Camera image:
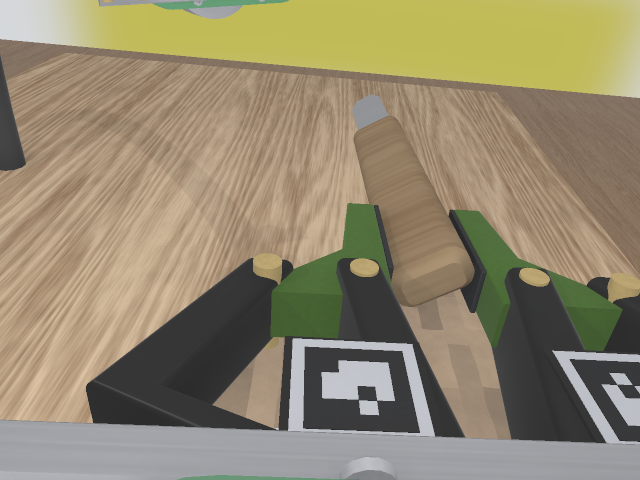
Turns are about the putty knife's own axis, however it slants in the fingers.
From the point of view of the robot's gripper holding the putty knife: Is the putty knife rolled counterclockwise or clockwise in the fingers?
counterclockwise
